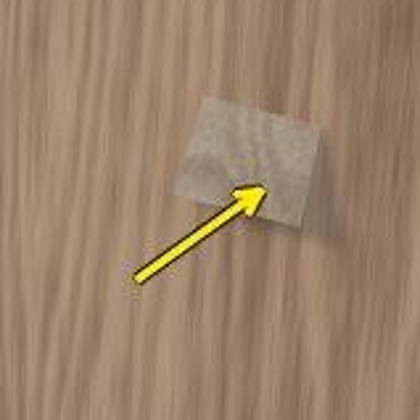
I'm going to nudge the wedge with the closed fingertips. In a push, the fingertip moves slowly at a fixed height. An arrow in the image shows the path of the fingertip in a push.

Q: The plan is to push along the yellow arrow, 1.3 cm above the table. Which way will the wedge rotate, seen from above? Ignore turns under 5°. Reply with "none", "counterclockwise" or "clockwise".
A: counterclockwise
